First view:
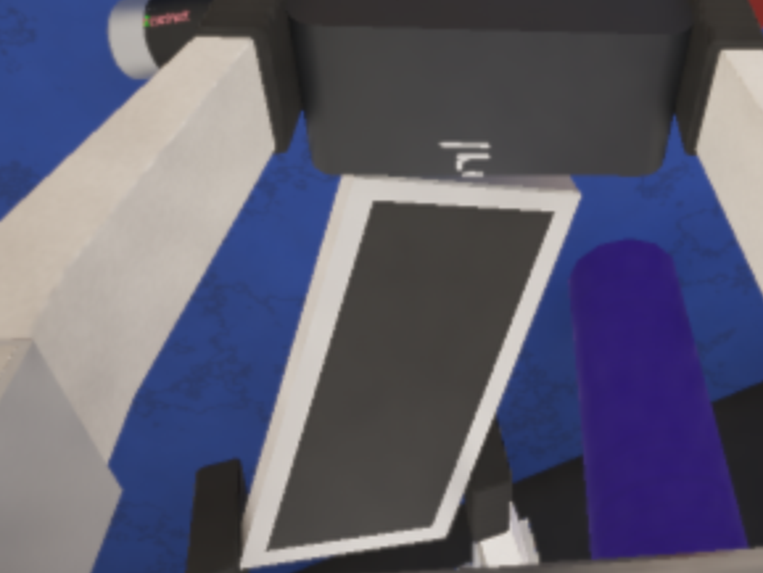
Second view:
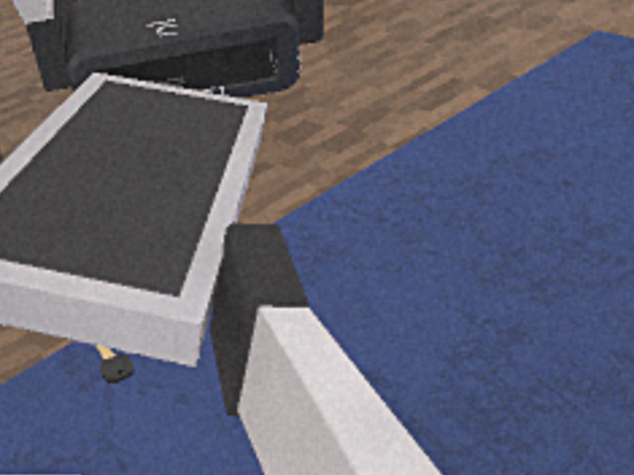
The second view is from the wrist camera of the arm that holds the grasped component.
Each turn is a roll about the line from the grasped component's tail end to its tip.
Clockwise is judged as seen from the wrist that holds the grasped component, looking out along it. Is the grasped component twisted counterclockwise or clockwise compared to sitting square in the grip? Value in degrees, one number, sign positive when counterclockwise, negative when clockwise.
-2
